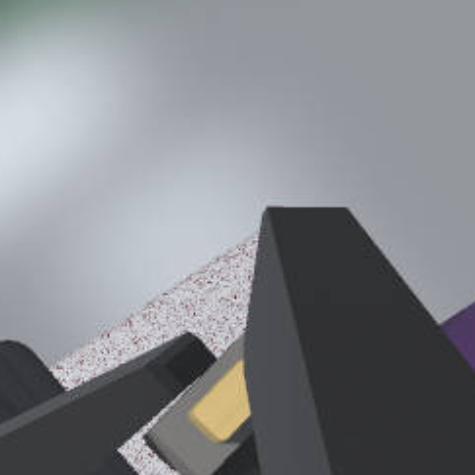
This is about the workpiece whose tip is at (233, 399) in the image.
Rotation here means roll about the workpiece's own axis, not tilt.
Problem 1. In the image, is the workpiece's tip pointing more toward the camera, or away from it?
toward

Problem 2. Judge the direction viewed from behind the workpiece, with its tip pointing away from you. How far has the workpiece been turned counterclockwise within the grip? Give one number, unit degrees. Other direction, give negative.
-4

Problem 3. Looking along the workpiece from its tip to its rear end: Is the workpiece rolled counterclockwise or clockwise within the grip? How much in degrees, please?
counterclockwise, 4 degrees
